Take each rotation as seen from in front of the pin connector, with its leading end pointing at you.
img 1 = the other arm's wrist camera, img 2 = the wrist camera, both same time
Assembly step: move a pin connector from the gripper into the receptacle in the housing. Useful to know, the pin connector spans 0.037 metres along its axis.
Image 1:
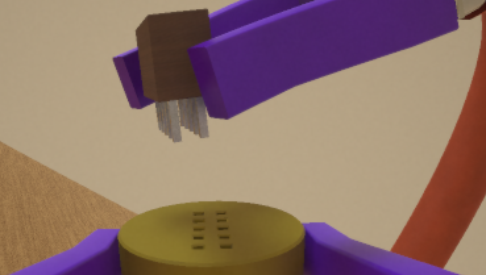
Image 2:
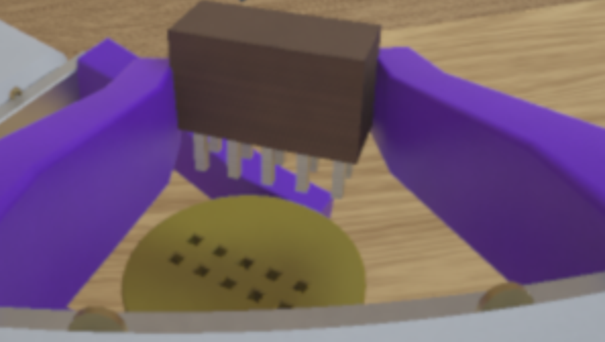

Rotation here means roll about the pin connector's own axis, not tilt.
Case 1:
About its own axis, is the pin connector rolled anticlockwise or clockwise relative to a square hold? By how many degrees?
anticlockwise, 20.7°

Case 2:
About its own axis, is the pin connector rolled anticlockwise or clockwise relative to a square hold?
anticlockwise
